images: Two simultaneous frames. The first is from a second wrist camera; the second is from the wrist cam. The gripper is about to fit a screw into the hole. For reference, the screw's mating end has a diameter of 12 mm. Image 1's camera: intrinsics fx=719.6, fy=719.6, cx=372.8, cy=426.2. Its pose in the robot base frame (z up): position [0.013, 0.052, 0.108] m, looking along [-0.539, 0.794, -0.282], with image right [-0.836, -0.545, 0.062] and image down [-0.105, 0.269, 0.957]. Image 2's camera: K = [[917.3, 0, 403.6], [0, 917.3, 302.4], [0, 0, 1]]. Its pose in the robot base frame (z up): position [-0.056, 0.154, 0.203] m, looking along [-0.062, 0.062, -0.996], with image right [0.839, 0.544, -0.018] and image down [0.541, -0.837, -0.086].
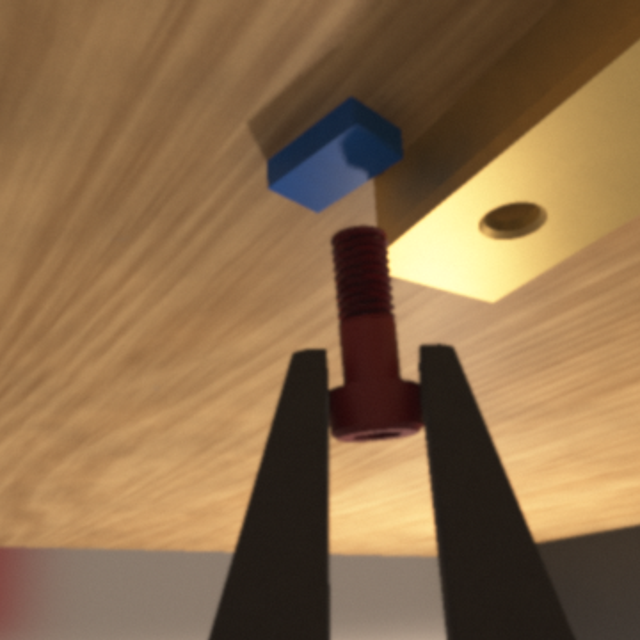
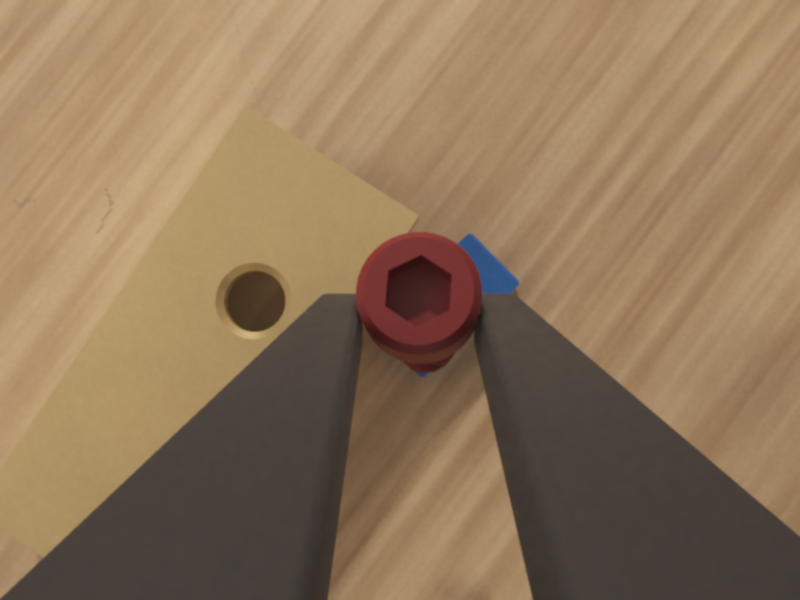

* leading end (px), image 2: [425, 342]
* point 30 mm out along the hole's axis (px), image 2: [220, 284]
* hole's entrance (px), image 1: [512, 221]
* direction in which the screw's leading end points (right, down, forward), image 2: [0.05, 0.22, 0.97]
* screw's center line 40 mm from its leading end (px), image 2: [418, 292]
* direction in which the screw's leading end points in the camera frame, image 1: [-0.09, -0.99, 0.14]
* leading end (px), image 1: [358, 236]
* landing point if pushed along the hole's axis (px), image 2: [425, 343]
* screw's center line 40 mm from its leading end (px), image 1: [376, 429]

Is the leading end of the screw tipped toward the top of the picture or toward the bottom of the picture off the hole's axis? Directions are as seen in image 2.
down

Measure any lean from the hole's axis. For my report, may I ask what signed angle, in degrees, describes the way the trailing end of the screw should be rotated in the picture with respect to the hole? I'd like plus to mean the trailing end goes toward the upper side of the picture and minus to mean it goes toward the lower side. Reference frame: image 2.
-8°
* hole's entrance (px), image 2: [253, 300]

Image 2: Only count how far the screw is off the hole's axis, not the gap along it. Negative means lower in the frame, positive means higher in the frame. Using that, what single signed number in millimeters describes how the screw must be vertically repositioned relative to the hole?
+9 mm
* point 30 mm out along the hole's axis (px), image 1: [529, 348]

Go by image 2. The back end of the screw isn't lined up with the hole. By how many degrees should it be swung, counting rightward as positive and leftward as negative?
+2°

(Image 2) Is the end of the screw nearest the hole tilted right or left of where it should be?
right
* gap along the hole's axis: 7 mm
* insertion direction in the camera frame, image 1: [-0.06, -0.96, 0.28]
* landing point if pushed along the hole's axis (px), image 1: [356, 207]
